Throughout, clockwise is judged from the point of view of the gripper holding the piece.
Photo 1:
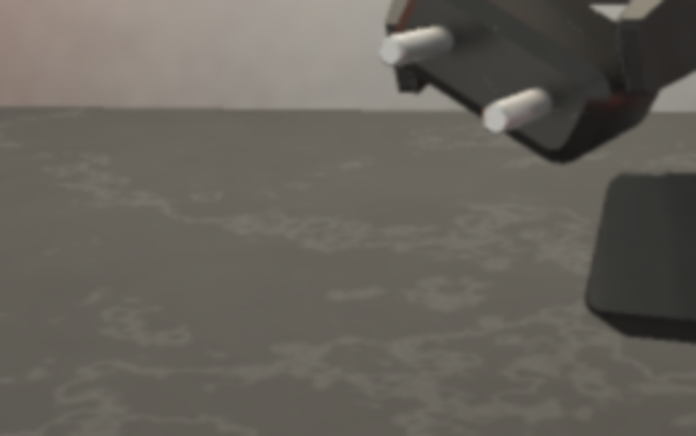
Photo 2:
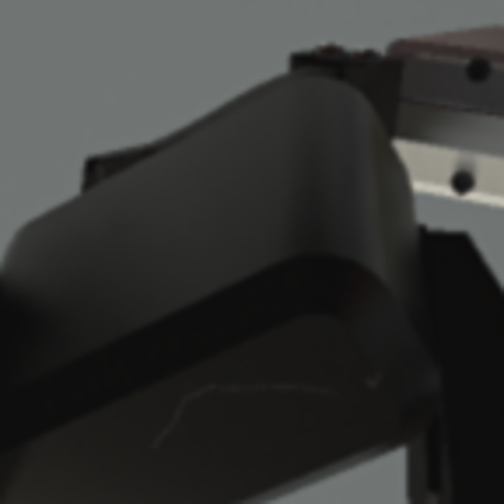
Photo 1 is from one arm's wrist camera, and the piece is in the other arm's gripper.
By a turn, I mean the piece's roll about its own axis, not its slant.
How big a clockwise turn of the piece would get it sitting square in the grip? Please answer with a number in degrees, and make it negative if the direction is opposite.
30.9

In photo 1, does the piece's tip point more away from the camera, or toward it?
Toward
